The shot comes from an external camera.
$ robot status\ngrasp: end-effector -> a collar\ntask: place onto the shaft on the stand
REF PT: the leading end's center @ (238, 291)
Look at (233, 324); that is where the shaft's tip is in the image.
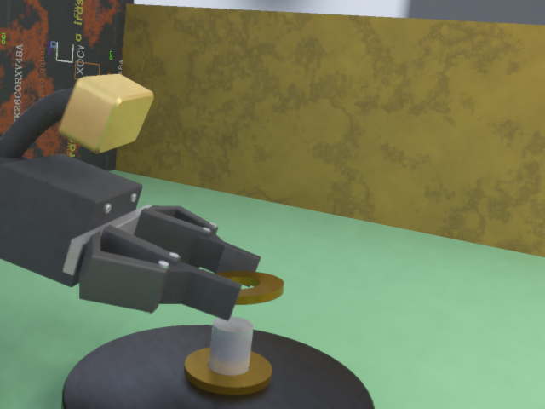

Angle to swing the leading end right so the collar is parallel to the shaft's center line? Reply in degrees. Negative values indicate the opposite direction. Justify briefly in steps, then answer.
Leading end at (238, 291)
10 mm back along its center line: (238, 272)
If it were straight, that would be at (240, 272)
The difference has a component of 2.0 px left
At about 1.92 px/mm, that's 2.0 / 1.92 = 1.0 mm
Its rear end leans asin(1.0 / 10) = 6° that way, so its leading end points right
Answer: -6
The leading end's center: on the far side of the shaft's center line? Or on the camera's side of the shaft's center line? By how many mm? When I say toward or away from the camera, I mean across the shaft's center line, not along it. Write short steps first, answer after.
Leading end at (238, 291), shaft at (233, 324)
Gap along the axis ≈ 19.0 mm
Pushed straight on, it lands at (235, 325)
Its miss has a component of 0.7 px towards the camera
Scale that way ≈ 0.74 px/mm
Offset = 0.7 / 0.74 = 0.9 mm
Answer: camera's side, 0.9 mm
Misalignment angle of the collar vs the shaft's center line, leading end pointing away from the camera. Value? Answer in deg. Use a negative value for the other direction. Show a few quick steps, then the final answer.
If it were straight, the collar would be seen about 71° from end-on
It's seen about 73° from end-on
Its rear end leans 73 - 71 = 2° away from the camera, so its leading end points towards the camera
Answer: -2
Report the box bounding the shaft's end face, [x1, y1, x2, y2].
[212, 316, 253, 332]
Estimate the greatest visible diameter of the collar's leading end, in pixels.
90 px
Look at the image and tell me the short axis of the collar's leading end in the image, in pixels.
27 px
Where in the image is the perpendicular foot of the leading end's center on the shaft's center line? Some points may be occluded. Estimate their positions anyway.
(236, 290)
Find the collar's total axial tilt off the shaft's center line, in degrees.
6°
